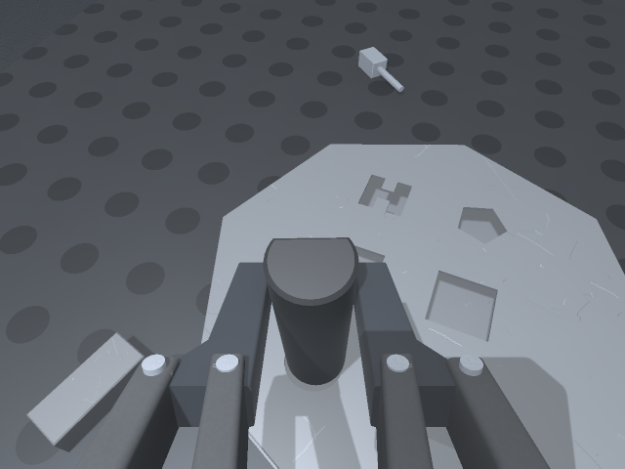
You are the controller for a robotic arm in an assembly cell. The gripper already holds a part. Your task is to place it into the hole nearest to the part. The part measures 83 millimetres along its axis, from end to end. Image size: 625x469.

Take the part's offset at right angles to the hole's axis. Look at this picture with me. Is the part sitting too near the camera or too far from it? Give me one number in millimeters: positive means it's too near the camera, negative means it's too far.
-1.1 mm

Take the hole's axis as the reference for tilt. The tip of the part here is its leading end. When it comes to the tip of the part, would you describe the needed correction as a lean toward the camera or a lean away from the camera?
Toward

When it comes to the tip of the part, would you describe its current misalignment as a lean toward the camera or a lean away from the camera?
Away

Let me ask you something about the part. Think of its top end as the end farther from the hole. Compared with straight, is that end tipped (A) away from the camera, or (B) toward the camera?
B

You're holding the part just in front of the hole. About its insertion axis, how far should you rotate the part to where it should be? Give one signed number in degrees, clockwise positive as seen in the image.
+22.9°

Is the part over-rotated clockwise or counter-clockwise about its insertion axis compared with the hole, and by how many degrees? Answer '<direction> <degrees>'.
counter-clockwise 22.9

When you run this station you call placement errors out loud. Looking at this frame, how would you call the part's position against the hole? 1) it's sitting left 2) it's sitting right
2

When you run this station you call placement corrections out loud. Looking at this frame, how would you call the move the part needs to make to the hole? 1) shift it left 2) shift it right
1
